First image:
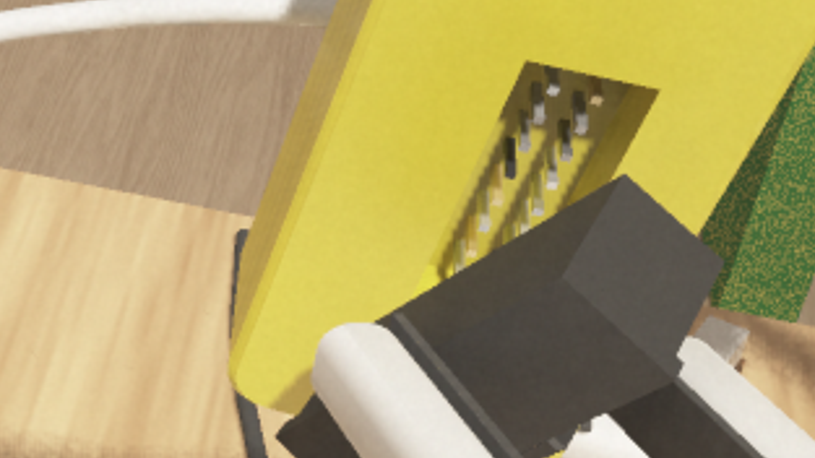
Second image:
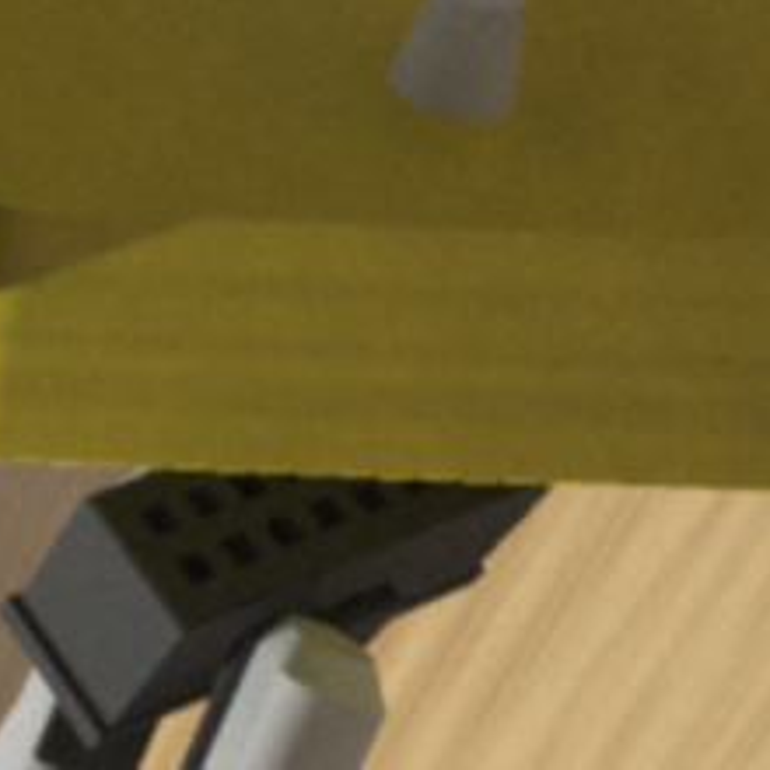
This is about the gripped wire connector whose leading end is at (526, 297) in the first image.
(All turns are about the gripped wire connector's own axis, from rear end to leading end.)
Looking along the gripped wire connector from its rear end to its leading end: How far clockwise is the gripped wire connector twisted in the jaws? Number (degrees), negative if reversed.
25
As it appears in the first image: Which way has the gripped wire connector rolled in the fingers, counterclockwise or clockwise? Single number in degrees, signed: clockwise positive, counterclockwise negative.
25
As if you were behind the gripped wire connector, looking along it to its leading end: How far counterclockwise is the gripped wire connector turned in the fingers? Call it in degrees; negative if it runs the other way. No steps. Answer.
-25
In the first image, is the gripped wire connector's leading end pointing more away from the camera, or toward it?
Away
